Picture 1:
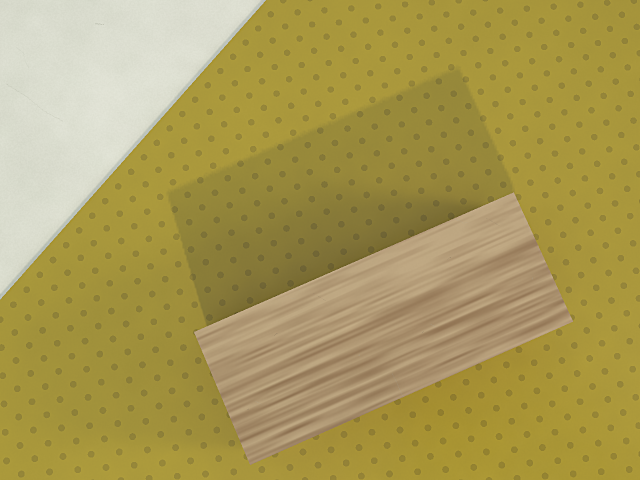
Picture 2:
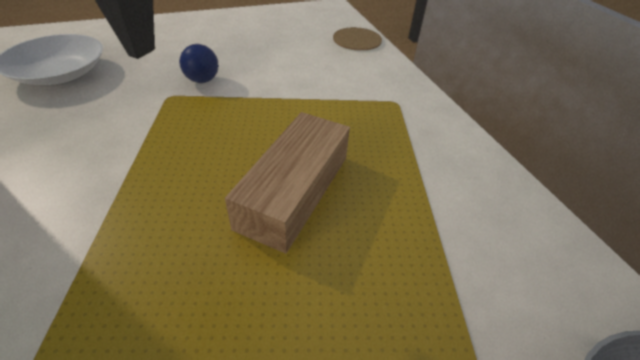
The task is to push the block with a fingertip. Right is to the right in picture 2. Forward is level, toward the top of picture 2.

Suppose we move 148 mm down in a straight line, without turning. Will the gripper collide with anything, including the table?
No.
